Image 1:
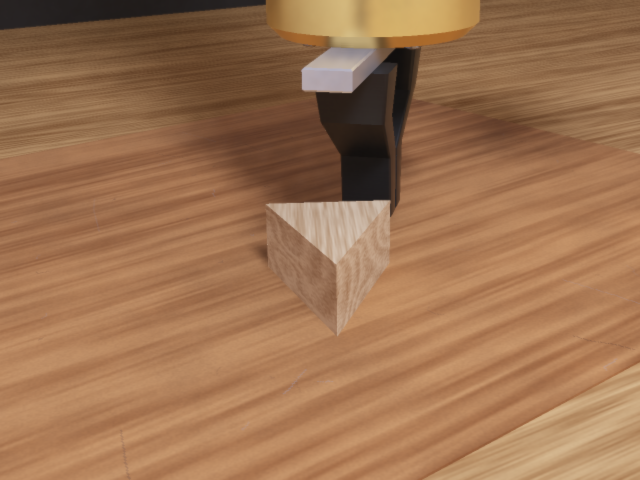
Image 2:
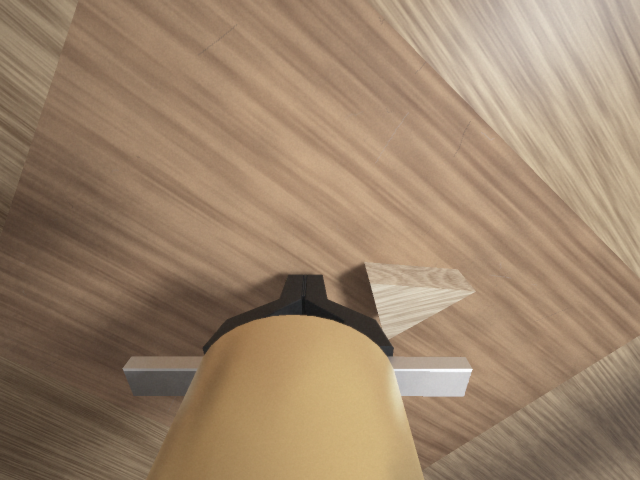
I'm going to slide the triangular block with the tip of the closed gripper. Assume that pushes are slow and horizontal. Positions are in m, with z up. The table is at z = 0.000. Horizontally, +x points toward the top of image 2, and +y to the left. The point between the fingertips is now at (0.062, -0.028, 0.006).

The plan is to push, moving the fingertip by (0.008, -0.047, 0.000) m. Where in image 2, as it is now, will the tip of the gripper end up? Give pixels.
(399, 275)

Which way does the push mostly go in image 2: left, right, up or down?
right

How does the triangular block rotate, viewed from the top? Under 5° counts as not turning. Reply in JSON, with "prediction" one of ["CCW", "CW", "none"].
{"prediction": "CW"}

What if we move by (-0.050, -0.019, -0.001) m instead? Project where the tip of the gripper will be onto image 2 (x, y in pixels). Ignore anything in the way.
(339, 358)

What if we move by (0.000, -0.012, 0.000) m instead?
(328, 287)
